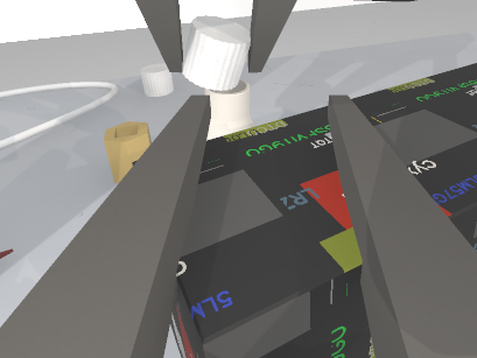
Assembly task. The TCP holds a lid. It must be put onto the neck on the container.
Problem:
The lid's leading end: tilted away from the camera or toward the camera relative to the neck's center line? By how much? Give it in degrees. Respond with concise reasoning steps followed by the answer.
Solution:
Leading end at (210, 74)
20 mm back along its center line: (221, 35)
If it were straight, that would be at (210, 32)
The difference has a component of 1.4 px toward the camera
At about 0.68 px/mm, that's 1.4 / 0.68 = 2.1 mm
Its tail end leans asin(2.1 / 20) = 6° that way, so its leading end points away from the camera
Final answer: away, 6 deg
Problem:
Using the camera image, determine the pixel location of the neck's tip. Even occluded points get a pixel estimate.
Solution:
(227, 85)
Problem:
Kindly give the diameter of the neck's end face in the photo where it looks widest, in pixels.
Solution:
44 px
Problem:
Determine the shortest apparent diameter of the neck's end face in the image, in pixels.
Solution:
18 px
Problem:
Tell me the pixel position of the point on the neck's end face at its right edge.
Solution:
(249, 85)
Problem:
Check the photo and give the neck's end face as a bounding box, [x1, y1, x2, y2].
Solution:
[205, 76, 249, 94]
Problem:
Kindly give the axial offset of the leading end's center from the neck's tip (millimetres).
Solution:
5.2 mm
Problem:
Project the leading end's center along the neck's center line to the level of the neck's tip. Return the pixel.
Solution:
(210, 84)
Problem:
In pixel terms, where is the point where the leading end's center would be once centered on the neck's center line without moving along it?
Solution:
(228, 74)
